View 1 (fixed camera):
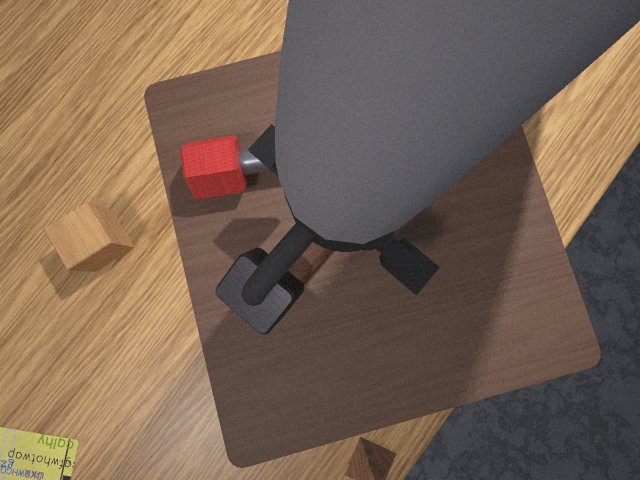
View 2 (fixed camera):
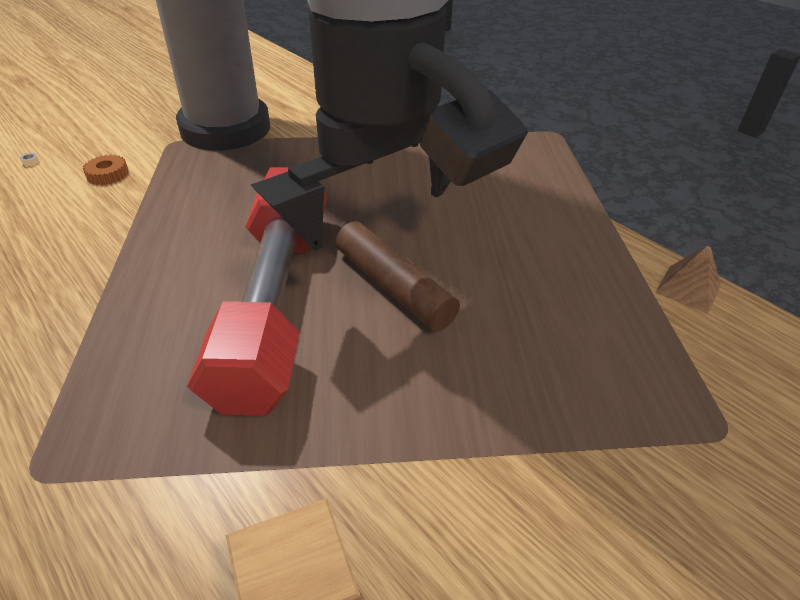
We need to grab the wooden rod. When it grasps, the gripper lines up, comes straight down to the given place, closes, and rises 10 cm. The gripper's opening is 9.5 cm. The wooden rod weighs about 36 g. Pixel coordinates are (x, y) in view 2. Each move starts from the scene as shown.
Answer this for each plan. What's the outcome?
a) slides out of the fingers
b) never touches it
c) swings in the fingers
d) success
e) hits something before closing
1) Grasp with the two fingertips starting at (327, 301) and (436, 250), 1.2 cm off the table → d
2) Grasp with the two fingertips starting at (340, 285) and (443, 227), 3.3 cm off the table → b
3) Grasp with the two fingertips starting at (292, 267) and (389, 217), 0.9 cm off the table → e
